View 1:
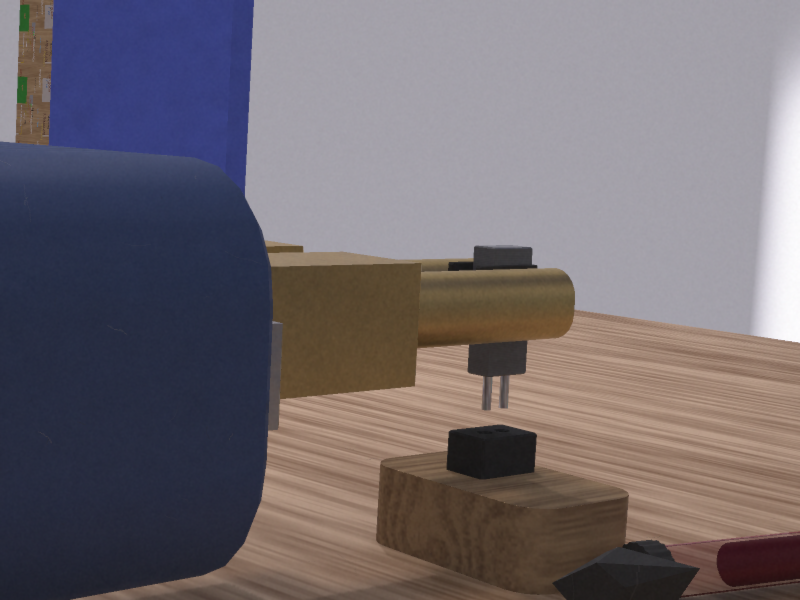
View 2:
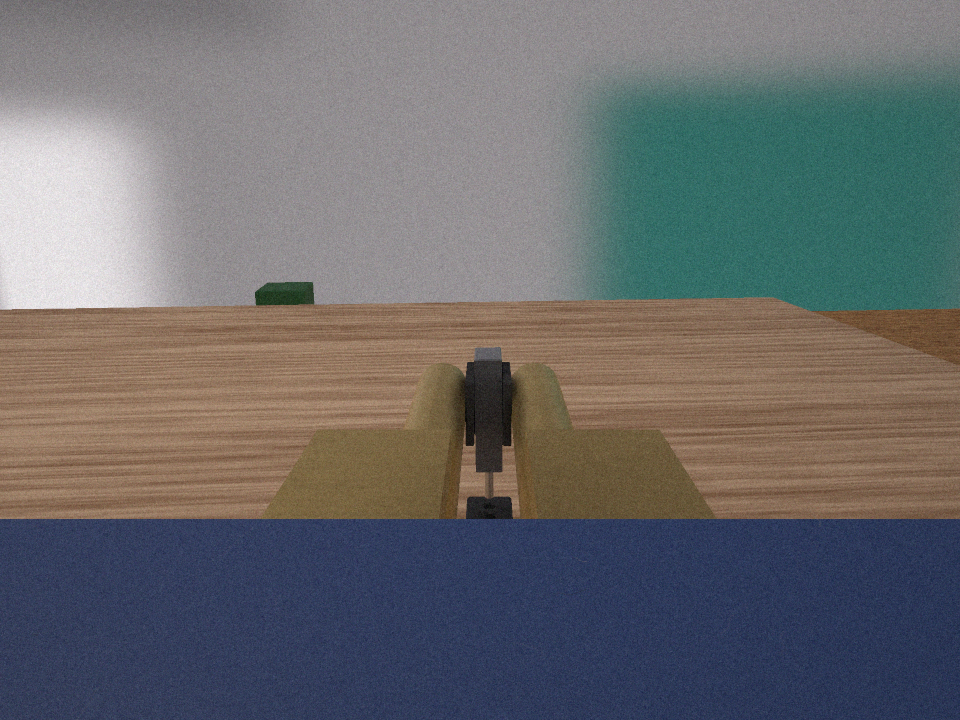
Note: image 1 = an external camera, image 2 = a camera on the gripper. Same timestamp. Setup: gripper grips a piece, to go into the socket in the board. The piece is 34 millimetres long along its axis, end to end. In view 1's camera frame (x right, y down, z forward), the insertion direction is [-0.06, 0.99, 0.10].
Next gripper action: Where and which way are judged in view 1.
It's lined up and straight, so slide it straight in.
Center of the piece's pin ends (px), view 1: (494, 408)
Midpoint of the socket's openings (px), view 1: (493, 431)
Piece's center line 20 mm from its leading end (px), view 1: (499, 314)
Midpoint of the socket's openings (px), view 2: (489, 510)
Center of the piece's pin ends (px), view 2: (489, 492)
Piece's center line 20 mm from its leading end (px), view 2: (488, 412)
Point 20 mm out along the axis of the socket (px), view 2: (489, 432)
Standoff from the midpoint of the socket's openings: 5 mm
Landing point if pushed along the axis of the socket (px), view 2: (489, 510)
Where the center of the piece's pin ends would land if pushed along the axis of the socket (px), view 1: (493, 431)
